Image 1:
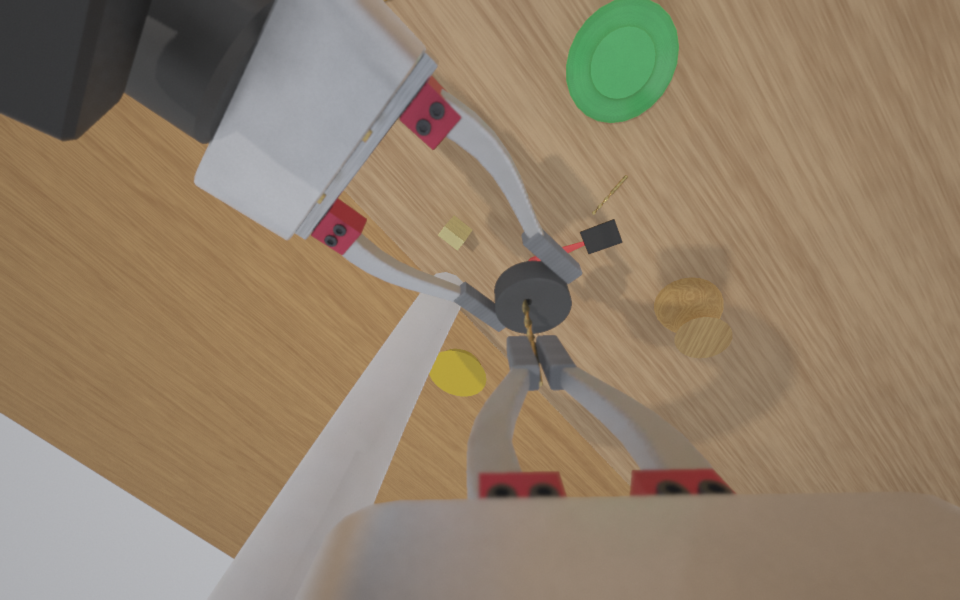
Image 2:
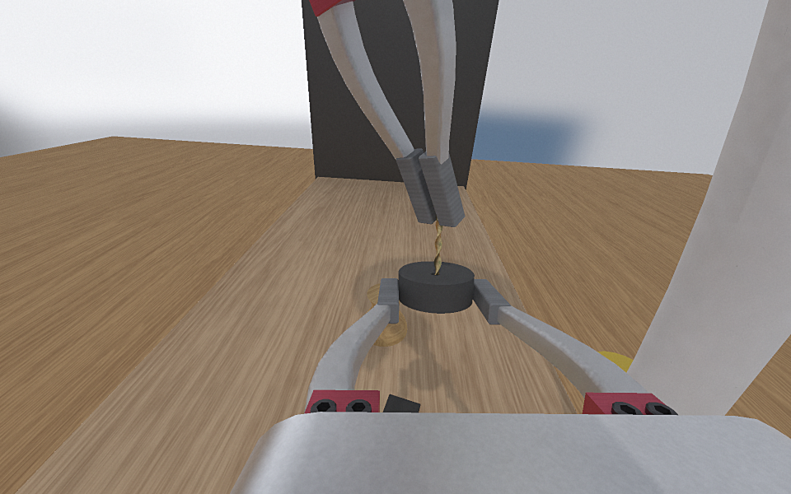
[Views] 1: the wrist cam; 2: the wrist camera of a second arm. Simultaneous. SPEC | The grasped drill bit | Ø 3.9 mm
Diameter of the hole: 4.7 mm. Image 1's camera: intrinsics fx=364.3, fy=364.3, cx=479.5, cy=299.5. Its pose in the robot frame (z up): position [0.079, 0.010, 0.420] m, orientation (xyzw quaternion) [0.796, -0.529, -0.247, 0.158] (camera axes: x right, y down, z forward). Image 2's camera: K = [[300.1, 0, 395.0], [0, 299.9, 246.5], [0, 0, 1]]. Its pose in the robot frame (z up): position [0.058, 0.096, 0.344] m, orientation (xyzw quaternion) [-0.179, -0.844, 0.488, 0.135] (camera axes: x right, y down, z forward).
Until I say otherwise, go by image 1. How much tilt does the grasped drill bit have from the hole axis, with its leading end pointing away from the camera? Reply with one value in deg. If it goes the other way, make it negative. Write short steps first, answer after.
If it were straight, the grasped drill bit would be seen about 43° from end-on
It's seen about 44° from end-on
Its tail end leans 44 - 43 = 1° farther from the camera, so its leading end points closer to the camera
Final answer: -1

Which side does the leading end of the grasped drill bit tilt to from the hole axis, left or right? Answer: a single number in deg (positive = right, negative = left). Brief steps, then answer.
Leading end at (525, 302)
30 mm back along its center line: (532, 345)
If it were straight, that would be at (531, 344)
The difference has a component of 0.5 px right
At about 2.14 px/mm, that's 0.5 / 2.14 = 0.2 mm
Its tail end leans asin(0.2 / 30) = 0° that way
Final answer: 0
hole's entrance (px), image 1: (527, 302)
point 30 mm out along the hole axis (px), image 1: (534, 345)
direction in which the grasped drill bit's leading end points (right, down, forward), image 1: [-0.02, -0.68, 0.73]
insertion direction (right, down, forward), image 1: [-0.01, -0.67, 0.74]
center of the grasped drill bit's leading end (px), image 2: (437, 274)
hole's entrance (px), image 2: (435, 273)
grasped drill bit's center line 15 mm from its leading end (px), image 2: (438, 246)
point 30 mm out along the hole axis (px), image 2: (437, 217)
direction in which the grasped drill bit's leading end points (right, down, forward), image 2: [-0.02, 0.98, 0.19]
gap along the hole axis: 0.2 mm
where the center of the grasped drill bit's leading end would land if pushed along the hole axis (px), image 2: (437, 274)
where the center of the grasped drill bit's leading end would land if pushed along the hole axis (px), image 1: (525, 301)

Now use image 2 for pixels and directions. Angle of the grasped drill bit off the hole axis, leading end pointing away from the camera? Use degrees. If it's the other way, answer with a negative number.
-1
